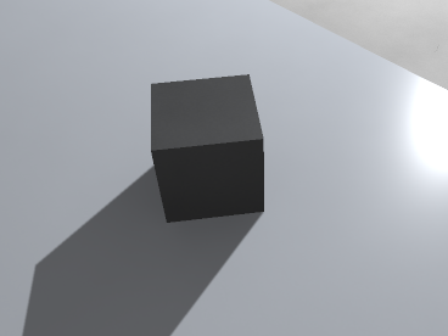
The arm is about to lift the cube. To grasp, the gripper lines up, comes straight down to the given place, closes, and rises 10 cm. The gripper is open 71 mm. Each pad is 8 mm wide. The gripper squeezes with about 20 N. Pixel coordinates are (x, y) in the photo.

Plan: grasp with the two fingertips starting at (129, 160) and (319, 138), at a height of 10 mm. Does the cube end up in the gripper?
Yes.
